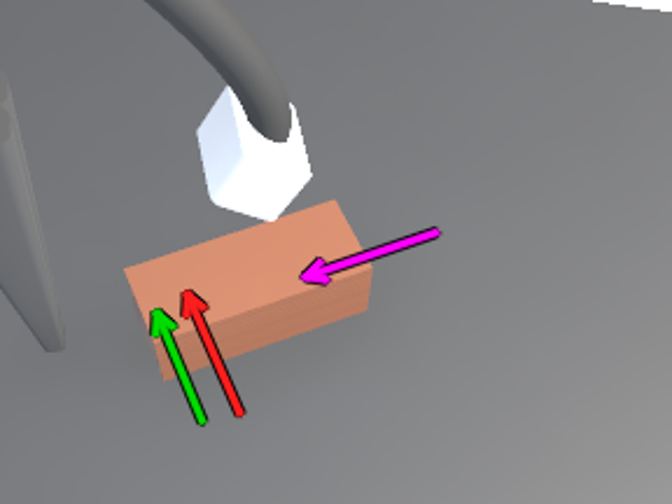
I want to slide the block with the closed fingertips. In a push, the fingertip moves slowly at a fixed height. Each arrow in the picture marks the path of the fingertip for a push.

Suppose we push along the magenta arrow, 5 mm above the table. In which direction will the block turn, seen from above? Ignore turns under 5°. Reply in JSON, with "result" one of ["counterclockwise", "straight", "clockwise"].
{"result": "straight"}
